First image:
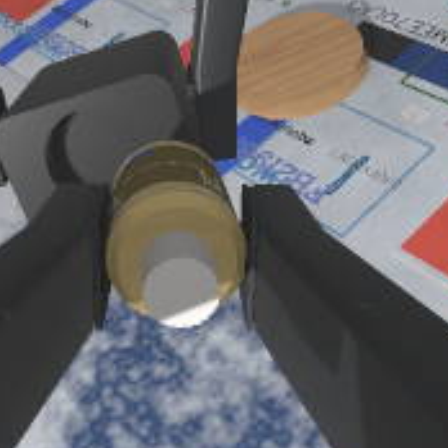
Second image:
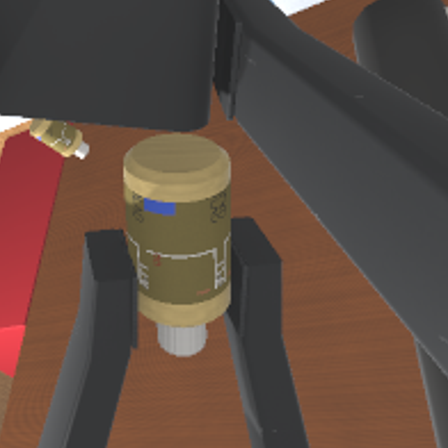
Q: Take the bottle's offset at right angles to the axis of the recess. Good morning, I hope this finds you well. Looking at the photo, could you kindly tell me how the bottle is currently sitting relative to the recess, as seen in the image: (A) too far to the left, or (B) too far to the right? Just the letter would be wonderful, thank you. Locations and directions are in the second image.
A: B
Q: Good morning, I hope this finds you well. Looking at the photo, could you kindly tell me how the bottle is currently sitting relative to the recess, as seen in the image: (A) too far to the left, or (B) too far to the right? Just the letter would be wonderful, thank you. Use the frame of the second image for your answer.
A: B
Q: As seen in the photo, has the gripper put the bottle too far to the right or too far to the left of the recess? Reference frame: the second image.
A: It has put it too far to the right.
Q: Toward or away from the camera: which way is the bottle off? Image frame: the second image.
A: Away from the camera
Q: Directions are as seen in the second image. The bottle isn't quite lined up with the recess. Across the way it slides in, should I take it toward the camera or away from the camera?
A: toward
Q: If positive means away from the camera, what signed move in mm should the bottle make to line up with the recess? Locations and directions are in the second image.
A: -5.3 mm
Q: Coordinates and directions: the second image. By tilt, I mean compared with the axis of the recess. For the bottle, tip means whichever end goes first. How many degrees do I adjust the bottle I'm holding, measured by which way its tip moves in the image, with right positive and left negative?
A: 5°
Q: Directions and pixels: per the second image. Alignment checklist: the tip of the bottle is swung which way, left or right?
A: left
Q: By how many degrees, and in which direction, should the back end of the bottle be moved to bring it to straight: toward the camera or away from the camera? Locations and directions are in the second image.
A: 4°, away from the camera
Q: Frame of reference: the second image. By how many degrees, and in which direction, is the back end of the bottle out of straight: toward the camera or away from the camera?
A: 4°, toward the camera
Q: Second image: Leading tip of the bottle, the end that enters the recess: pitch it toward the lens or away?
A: Toward the lens
